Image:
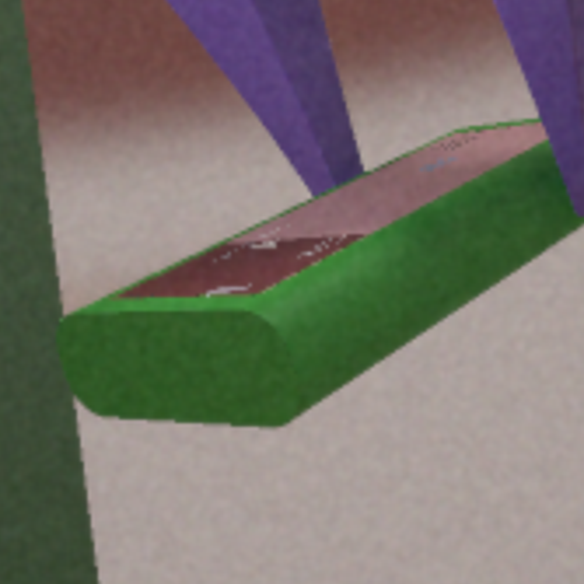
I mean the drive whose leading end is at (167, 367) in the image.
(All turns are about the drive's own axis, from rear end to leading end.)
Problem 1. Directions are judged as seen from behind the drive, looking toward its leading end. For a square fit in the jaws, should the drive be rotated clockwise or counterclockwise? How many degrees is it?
clockwise, 5 deg
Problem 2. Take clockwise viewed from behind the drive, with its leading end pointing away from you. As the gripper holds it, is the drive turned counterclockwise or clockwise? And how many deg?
counterclockwise, 5 deg
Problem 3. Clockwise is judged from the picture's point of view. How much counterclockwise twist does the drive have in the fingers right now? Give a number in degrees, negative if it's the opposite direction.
-5
